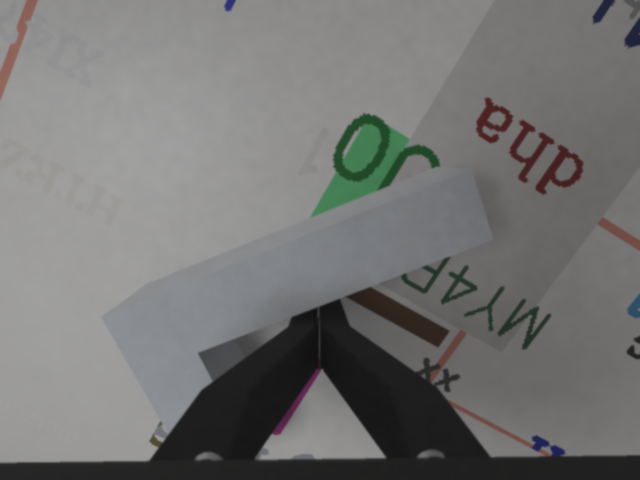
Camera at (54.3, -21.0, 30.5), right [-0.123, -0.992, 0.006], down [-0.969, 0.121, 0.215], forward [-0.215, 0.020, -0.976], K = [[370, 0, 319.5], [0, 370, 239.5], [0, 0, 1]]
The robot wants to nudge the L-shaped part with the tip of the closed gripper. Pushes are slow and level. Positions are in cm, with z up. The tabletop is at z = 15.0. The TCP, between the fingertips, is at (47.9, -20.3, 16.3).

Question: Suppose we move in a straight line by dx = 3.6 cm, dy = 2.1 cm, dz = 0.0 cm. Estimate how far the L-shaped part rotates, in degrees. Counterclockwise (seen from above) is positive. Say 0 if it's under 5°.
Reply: 24
